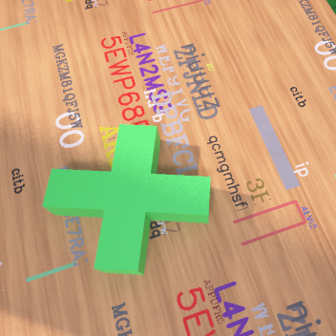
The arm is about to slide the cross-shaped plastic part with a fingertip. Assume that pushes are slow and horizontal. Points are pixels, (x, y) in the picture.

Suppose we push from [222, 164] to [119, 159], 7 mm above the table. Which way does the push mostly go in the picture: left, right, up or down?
left

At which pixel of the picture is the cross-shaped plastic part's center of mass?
[131, 196]

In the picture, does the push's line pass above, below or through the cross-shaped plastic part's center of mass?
Above it

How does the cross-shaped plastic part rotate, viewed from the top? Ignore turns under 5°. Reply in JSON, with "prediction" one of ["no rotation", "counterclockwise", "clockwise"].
{"prediction": "counterclockwise"}
